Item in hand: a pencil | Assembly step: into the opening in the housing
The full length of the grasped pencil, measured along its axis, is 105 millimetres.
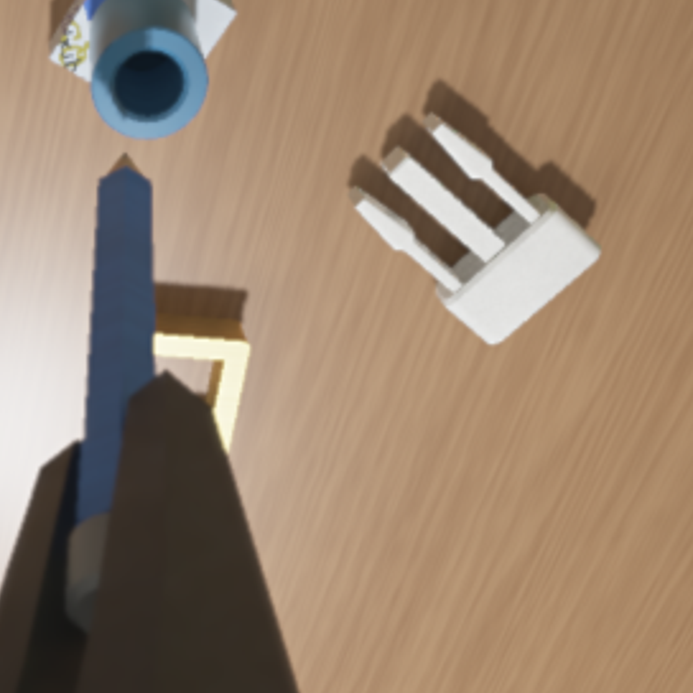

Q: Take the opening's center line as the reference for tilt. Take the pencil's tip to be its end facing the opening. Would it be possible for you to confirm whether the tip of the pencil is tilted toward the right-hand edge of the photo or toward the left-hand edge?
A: It is tilted toward the right-hand edge.
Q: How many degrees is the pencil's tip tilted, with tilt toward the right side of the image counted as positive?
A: 3°
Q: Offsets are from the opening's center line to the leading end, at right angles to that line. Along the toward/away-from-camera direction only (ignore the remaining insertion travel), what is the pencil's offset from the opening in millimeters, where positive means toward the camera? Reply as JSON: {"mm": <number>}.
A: {"mm": -9}
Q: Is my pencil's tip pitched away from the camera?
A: No.
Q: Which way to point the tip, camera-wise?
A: Away from the camera.
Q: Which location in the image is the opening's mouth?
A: (149, 85)
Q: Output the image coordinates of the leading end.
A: (124, 155)
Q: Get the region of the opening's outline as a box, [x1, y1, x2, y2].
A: [114, 51, 184, 118]
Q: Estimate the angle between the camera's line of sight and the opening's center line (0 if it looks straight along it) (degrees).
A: 20 degrees
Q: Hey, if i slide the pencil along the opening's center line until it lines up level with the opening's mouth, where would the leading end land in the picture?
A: (123, 140)
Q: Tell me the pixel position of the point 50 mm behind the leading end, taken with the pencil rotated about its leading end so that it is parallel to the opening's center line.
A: (138, 301)
